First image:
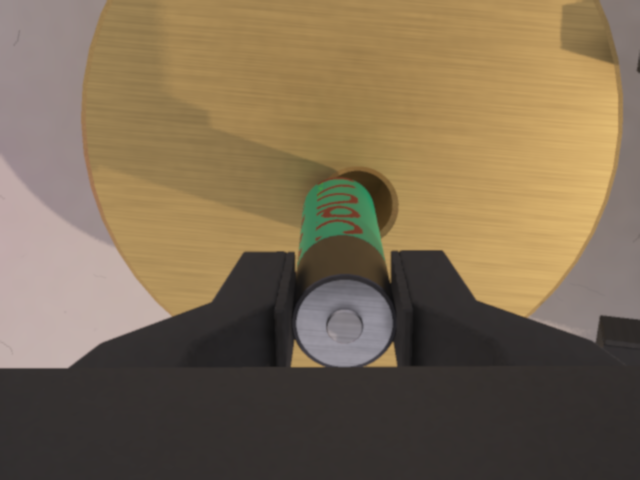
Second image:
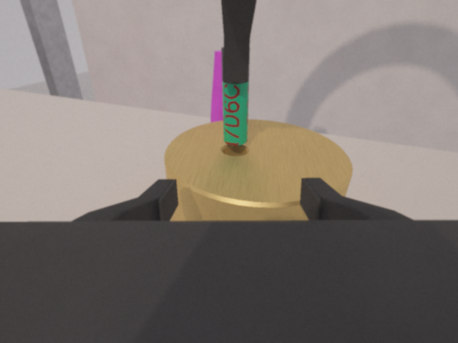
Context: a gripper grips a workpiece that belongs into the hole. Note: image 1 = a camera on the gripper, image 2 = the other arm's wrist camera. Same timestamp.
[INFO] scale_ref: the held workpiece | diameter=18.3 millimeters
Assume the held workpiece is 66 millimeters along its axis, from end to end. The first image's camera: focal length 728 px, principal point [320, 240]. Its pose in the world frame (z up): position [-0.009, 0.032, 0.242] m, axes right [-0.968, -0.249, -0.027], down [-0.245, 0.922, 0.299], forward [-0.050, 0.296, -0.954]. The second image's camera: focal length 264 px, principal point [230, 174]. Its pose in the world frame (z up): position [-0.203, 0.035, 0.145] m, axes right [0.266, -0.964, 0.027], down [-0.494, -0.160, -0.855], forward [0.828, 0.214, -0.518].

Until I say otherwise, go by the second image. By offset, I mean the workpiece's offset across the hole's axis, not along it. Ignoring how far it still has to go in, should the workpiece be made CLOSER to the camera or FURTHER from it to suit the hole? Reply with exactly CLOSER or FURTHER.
CLOSER
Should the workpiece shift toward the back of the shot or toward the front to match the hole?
Toward the front
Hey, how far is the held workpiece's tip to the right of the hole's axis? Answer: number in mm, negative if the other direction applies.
0.1
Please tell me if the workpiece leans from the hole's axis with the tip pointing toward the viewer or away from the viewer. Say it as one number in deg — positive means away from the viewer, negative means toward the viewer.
1
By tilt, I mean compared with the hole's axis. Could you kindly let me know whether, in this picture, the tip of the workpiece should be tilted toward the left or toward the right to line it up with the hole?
The tip should be tilted toward the left.
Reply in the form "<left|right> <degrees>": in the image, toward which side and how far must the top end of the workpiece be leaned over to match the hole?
right 2
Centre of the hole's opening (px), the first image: [357, 207]
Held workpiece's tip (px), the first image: [338, 211]
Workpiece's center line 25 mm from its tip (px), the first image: [340, 244]
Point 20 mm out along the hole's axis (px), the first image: [359, 228]
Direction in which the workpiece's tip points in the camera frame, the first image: [0.01, -0.33, 0.94]
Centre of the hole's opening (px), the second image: [235, 149]
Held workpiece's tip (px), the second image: [235, 140]
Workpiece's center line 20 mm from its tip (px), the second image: [235, 115]
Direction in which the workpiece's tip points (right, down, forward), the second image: [0.01, 0.85, 0.53]
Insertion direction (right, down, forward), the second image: [-0.03, 0.85, 0.52]
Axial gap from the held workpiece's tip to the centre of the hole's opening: 5.3 mm
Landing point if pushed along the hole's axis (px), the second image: [235, 146]
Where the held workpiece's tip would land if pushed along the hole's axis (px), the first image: [338, 206]
